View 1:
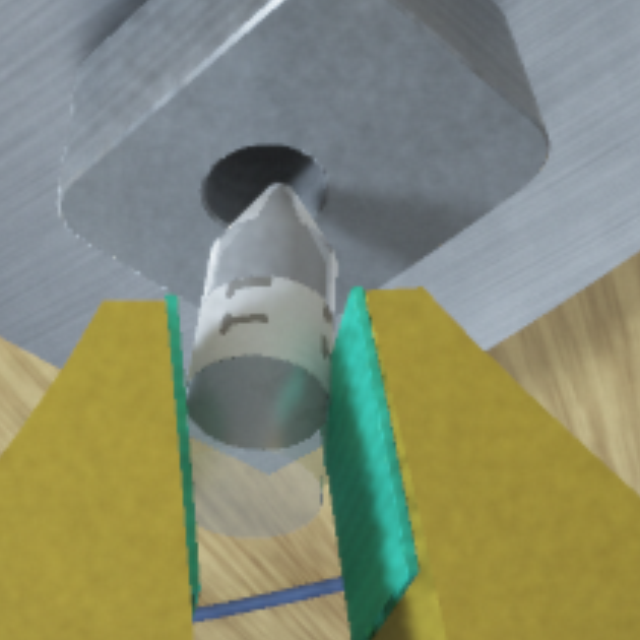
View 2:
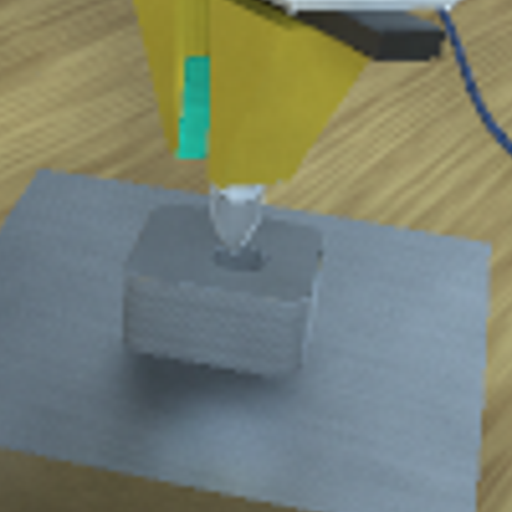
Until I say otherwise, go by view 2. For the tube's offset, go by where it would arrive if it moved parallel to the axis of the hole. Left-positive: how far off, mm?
1.7 mm
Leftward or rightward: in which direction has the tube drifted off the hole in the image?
Leftward
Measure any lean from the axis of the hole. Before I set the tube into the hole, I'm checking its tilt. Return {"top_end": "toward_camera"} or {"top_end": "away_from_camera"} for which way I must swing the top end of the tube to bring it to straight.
{"top_end": "away_from_camera"}
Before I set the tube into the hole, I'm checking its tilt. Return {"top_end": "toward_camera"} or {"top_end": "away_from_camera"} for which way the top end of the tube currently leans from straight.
{"top_end": "toward_camera"}
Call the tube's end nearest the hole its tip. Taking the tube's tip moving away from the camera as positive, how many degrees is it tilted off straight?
9°
